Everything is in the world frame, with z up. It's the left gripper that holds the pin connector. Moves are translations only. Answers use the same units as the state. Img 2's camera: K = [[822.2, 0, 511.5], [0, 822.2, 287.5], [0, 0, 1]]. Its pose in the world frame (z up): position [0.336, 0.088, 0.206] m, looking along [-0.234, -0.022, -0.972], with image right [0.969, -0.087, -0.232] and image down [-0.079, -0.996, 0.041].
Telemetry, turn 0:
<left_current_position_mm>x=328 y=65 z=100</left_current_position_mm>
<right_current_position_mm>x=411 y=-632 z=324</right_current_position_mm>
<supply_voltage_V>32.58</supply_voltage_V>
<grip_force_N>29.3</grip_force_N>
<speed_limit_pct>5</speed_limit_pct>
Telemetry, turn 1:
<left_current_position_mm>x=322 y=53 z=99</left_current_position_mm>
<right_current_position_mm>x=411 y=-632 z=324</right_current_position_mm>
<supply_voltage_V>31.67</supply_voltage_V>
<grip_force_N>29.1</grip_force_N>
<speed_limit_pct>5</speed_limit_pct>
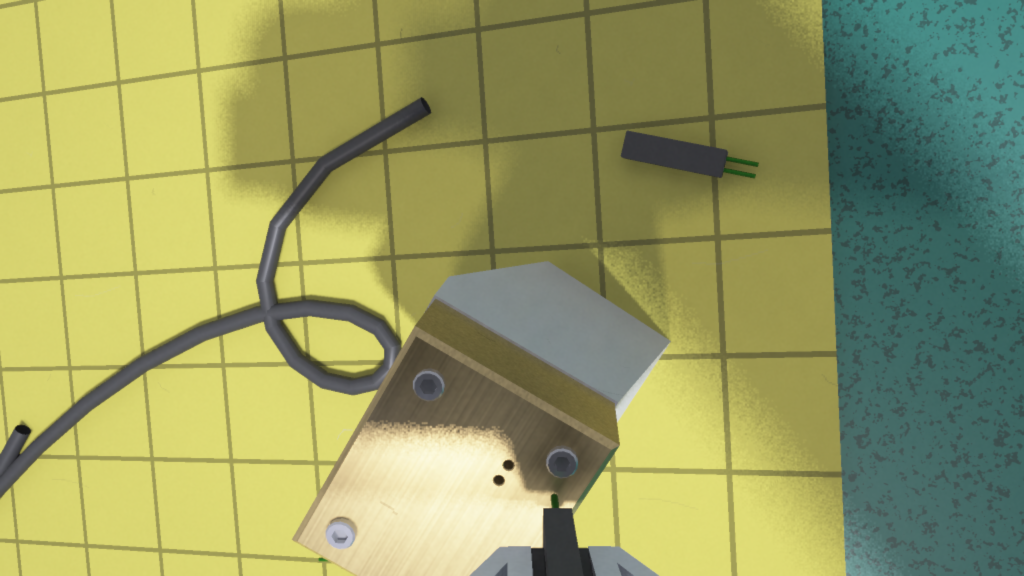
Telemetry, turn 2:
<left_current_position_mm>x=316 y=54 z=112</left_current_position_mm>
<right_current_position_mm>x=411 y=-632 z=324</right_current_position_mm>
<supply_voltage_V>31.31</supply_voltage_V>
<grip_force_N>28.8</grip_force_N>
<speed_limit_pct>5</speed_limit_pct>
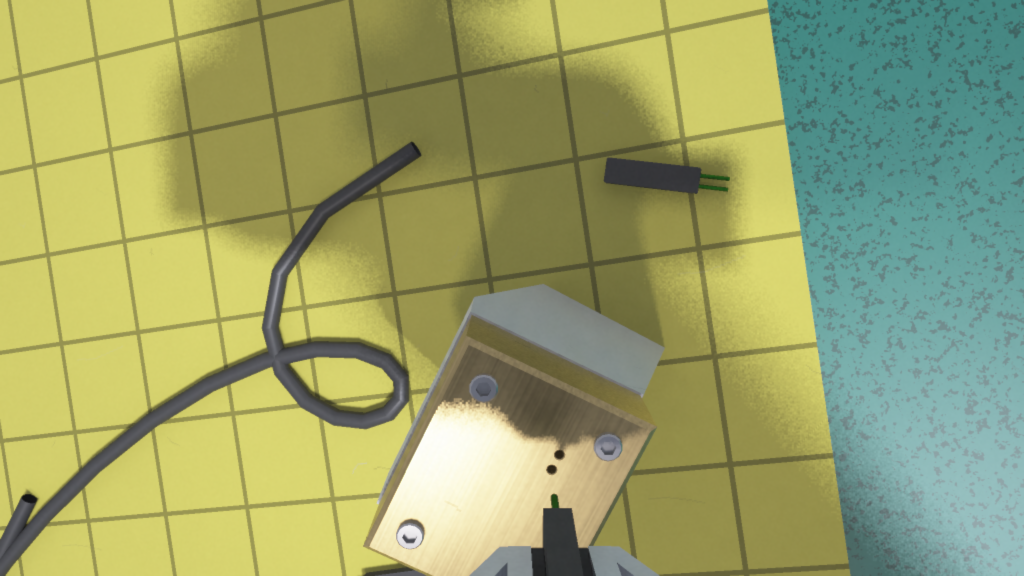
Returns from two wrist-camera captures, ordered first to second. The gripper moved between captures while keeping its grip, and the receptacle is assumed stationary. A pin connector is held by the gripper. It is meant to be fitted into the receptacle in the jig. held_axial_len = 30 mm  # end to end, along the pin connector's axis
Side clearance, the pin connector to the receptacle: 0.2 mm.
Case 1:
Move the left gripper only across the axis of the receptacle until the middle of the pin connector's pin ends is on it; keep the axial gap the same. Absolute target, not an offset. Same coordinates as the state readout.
x=317 y=55 z=112
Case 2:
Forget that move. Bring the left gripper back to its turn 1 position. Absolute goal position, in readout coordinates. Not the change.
x=322 y=53 z=99
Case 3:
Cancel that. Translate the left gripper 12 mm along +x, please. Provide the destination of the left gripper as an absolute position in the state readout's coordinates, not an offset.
x=328 y=54 z=112
